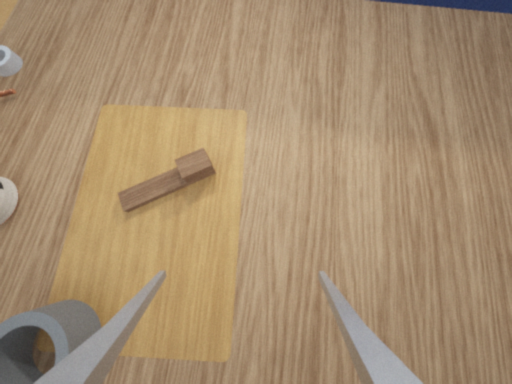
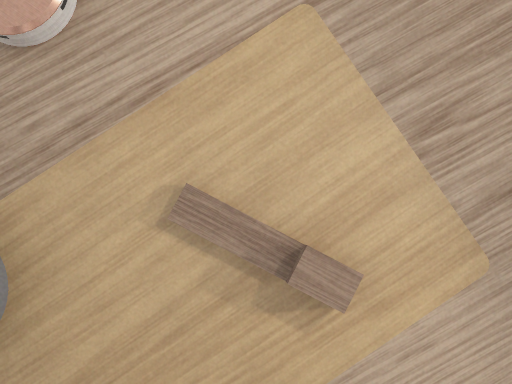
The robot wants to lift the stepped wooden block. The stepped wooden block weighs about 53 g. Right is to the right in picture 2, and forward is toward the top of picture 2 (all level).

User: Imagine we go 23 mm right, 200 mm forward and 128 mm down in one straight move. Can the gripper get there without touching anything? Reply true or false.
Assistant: false
